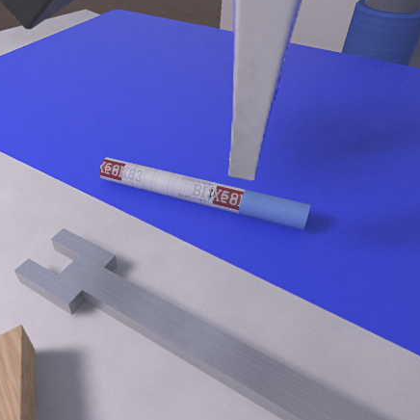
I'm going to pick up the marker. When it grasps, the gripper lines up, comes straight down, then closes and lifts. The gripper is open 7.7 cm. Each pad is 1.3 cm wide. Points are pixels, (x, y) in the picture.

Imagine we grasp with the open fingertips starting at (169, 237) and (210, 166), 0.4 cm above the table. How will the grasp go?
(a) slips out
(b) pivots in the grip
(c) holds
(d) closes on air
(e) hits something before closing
c
